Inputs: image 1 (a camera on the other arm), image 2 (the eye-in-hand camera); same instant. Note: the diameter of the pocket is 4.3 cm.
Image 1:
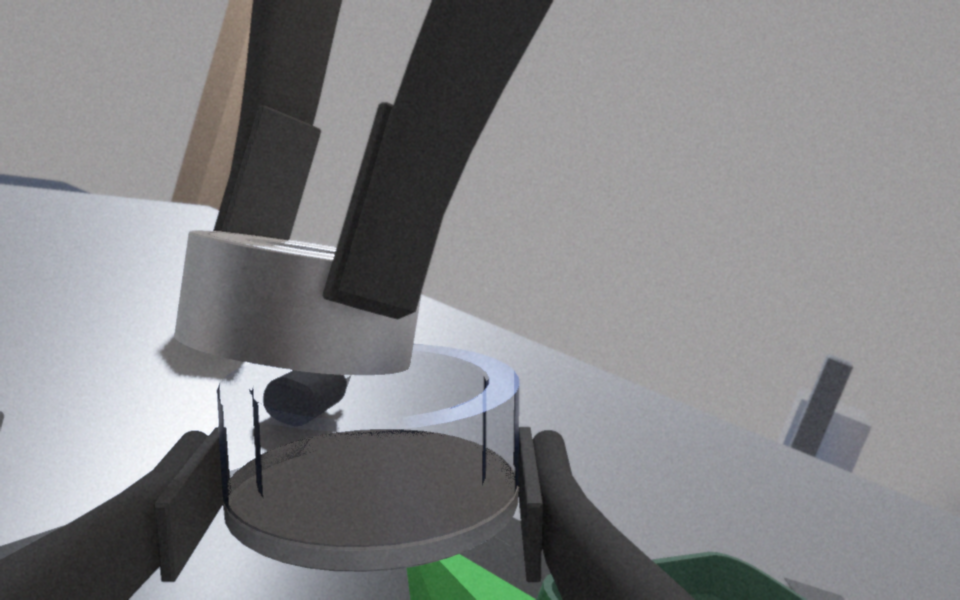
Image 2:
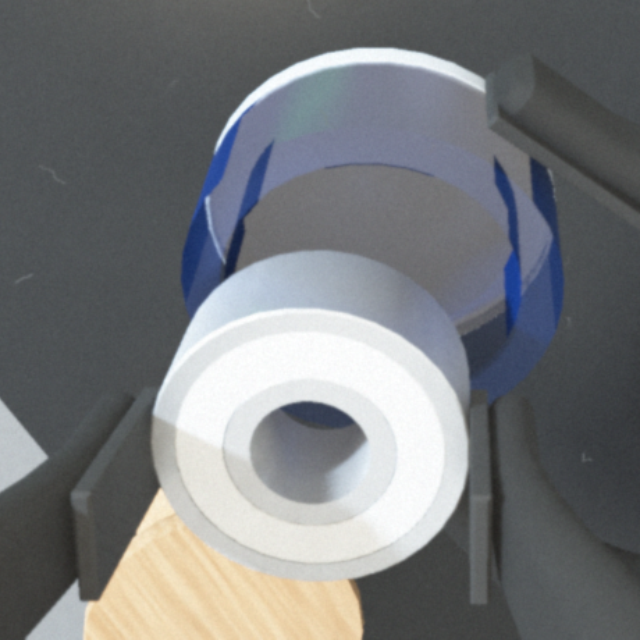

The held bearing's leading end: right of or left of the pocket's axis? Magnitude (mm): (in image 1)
14 mm left

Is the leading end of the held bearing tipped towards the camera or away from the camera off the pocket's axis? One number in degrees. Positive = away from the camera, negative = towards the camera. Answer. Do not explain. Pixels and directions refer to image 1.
-5

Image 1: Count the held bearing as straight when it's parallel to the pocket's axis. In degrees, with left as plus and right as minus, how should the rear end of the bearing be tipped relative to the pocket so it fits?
+10°
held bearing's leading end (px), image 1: (295, 348)
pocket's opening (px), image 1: (371, 379)
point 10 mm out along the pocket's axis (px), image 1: (369, 327)
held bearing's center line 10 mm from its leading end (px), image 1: (303, 294)
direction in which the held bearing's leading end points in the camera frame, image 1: [-0.17, 0.98, 0.08]
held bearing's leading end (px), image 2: (324, 382)
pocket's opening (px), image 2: (372, 293)
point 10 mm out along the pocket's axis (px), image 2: (367, 337)
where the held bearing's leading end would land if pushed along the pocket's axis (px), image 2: (328, 354)
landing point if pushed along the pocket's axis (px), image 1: (296, 382)

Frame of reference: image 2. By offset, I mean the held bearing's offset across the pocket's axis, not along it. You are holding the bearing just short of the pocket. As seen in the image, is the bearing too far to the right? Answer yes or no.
No

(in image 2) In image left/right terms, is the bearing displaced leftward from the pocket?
Yes

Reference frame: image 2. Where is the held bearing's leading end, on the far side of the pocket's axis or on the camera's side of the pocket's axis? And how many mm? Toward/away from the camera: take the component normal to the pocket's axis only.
12 mm to the far side

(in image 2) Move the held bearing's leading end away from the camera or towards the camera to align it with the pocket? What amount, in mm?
12 mm towards
